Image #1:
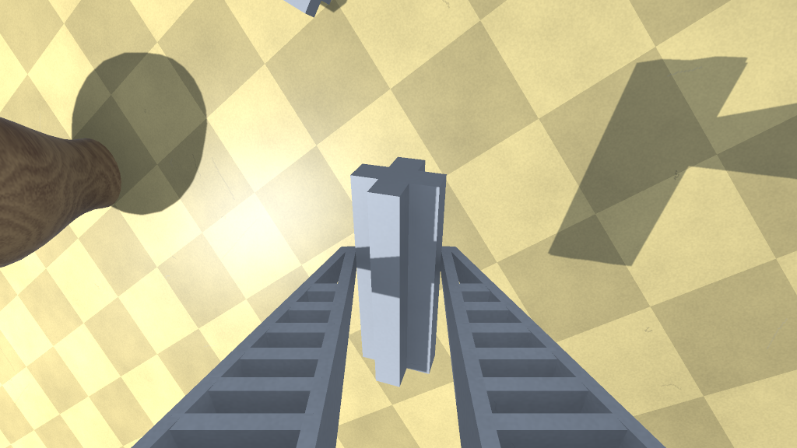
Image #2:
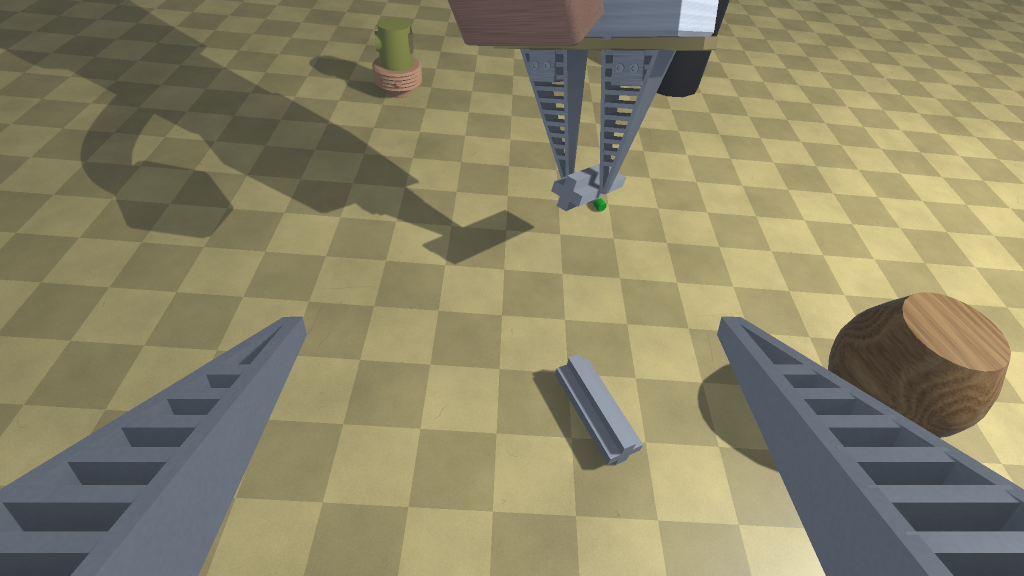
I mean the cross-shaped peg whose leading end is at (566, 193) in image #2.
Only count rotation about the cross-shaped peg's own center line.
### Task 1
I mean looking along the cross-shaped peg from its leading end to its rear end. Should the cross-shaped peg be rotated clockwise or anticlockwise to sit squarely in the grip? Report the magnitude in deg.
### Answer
18 deg anticlockwise
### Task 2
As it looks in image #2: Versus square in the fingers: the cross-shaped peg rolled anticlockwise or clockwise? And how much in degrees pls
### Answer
18 deg clockwise
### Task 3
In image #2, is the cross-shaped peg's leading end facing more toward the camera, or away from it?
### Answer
toward
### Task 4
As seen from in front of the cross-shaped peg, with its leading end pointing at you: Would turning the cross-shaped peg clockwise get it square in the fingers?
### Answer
no
